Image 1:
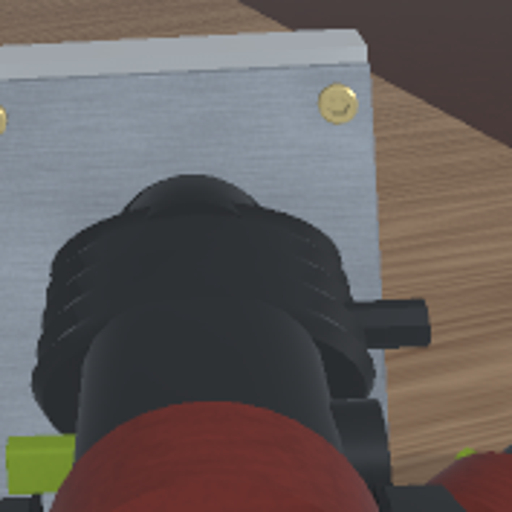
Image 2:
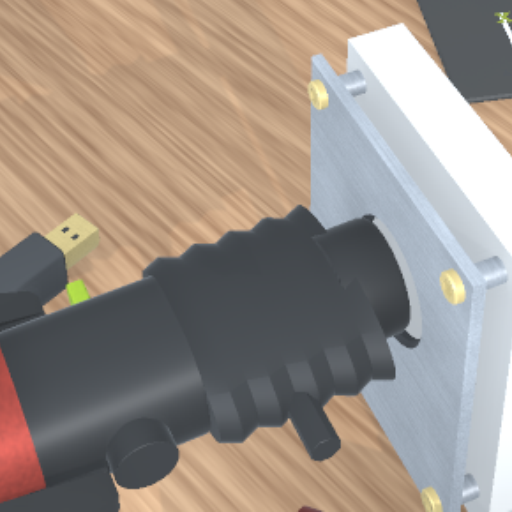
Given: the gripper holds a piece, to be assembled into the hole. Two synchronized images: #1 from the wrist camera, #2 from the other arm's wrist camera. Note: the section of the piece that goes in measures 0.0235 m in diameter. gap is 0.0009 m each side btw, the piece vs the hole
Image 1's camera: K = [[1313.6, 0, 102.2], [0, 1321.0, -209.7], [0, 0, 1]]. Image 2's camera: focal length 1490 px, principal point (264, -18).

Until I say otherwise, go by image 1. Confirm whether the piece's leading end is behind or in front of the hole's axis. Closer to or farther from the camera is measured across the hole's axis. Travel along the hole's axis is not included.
in front
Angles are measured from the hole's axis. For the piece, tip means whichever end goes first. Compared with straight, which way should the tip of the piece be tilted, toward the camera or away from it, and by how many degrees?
Away from the camera, 3°
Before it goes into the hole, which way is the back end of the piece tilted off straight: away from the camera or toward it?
The back end is tilted 3° away from the camera.
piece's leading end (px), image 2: (383, 273)
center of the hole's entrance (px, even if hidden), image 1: (193, 259)
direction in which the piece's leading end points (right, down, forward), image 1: [0.04, -0.10, 0.99]
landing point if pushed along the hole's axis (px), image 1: (193, 240)
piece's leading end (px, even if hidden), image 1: (193, 243)
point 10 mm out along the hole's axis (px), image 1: (195, 287)
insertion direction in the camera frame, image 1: [0.04, -0.05, 1.00]
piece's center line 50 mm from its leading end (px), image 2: (143, 367)
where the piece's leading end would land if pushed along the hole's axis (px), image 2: (389, 270)
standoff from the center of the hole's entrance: 1.3 mm
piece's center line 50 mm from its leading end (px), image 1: (205, 429)
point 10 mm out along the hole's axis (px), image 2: (342, 297)
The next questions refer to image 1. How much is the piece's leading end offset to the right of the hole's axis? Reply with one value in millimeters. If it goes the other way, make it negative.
0.2
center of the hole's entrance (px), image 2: (388, 280)
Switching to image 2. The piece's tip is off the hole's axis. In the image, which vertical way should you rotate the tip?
Down
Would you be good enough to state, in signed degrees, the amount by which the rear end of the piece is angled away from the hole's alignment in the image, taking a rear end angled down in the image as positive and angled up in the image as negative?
+2°
